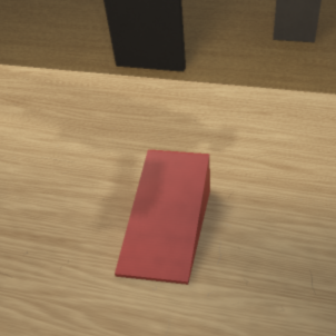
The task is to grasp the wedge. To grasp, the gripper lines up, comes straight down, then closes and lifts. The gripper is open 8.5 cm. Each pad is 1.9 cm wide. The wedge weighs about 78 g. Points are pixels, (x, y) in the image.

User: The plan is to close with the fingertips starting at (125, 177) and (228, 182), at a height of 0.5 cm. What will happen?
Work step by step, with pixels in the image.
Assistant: Way in: clear.
The fingers overlap it by 3.1 cm from their tips.
Width at the pads: 4.7 cm
Once gripped, the pads press on it head-on.
Weight: about 78 g
Center of mass: (171, 203), 3.2 cm horizontally from the middle of where it's gripped
The pads can hold that.
Answer: It's held firmly, and lifts cleanly.
